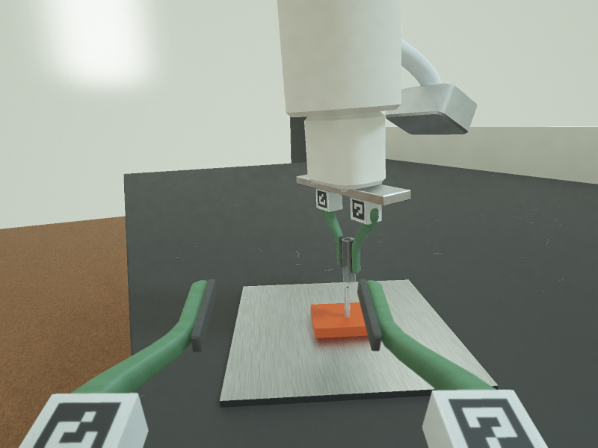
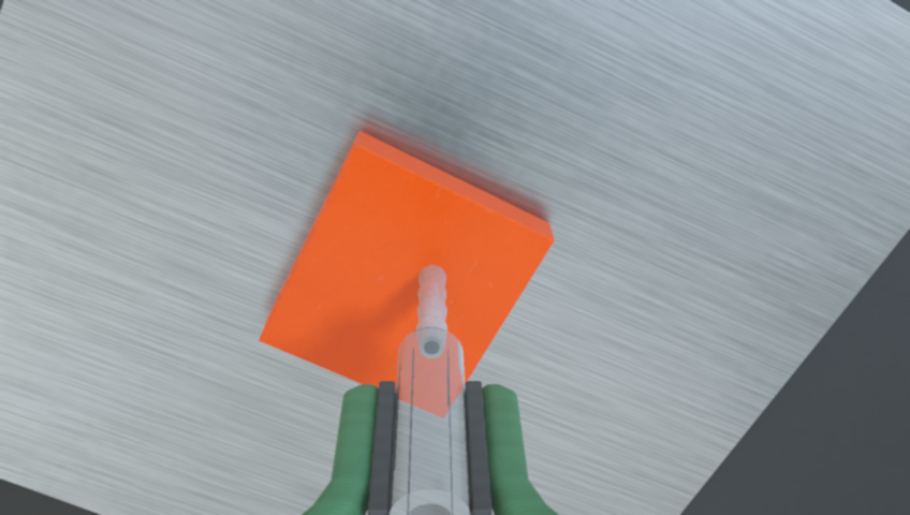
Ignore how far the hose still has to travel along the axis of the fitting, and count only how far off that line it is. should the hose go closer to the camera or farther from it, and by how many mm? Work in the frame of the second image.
farther from the camera, 1.9 mm

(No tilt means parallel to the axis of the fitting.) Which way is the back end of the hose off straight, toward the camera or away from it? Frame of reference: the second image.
Away from the camera, by 4°.

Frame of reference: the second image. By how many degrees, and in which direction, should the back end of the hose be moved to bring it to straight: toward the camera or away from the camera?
4°, toward the camera

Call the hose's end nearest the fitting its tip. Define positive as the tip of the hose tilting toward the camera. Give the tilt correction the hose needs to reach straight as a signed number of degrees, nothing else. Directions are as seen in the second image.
-4
